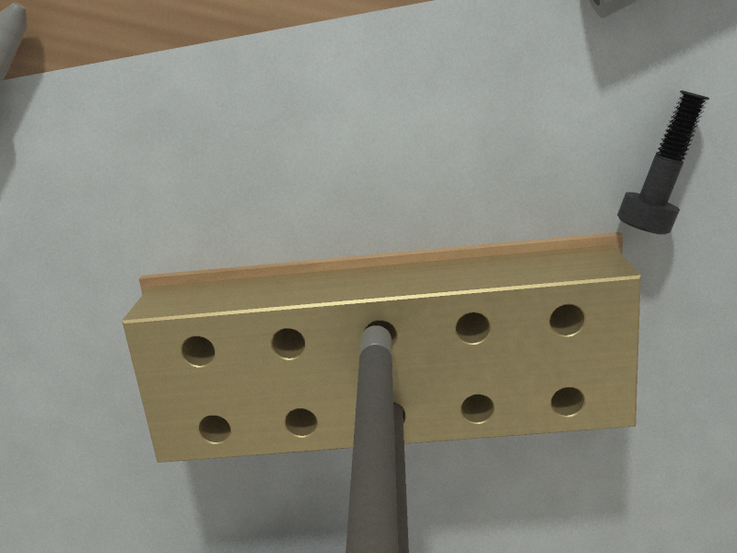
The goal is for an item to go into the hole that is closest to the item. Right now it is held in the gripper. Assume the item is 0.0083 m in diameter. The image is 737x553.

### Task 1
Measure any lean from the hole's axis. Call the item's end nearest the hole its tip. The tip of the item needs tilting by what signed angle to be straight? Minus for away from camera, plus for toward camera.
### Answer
+3°

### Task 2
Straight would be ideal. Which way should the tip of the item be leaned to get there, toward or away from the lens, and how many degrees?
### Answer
Toward the lens, 3°

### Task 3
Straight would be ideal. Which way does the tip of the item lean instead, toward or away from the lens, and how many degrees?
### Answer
Away from the lens, 3°

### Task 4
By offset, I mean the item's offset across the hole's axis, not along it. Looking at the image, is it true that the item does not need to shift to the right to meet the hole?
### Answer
No

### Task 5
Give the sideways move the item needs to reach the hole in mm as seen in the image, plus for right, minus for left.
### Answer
+1.0 mm
